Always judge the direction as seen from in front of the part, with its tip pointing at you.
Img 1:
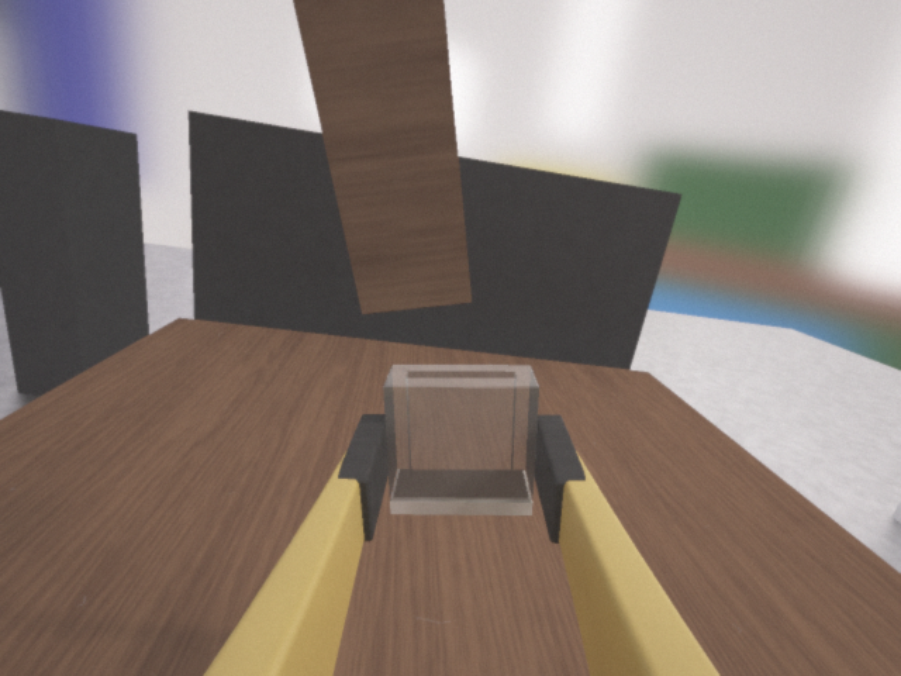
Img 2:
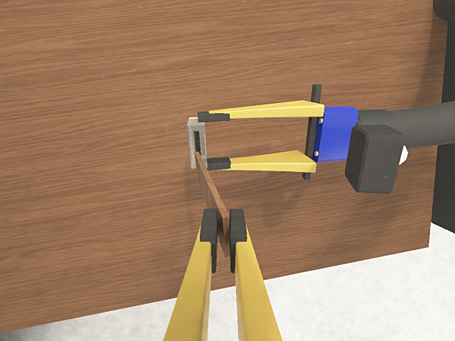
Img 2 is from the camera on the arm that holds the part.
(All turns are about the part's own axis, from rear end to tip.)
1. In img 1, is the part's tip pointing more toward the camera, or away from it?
Away
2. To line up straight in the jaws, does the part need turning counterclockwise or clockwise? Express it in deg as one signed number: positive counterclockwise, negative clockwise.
3.5
